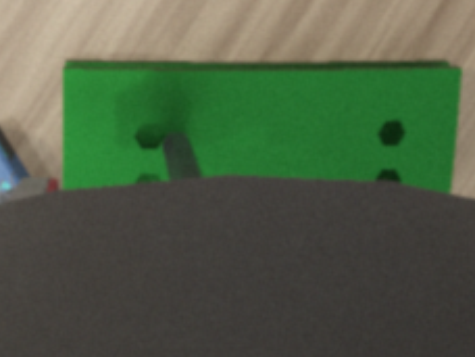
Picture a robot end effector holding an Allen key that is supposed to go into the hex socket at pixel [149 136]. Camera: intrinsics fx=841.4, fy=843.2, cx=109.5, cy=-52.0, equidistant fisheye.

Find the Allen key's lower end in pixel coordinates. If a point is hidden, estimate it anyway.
(176, 144)

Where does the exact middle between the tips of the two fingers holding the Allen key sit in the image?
(135, 210)

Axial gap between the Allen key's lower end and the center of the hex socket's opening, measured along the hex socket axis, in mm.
2.5 mm

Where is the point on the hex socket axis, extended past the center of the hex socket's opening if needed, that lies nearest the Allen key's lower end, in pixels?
(150, 139)

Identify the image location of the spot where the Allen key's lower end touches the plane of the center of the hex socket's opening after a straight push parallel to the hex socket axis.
(175, 140)

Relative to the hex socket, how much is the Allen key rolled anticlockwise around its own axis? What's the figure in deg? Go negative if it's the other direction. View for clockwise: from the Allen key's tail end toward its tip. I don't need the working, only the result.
1

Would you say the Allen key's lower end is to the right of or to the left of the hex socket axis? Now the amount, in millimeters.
4.6 mm right

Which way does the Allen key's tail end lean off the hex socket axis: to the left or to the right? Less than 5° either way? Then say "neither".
neither

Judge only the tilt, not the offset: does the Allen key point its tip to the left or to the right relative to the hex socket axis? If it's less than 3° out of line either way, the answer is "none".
none

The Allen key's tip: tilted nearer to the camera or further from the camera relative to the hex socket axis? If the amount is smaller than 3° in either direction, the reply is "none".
none

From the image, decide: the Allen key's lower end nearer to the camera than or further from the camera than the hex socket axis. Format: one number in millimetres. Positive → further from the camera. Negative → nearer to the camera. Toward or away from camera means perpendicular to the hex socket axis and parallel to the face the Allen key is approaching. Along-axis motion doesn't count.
1.8

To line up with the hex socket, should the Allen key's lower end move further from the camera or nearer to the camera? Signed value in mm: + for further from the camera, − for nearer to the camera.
-1.8
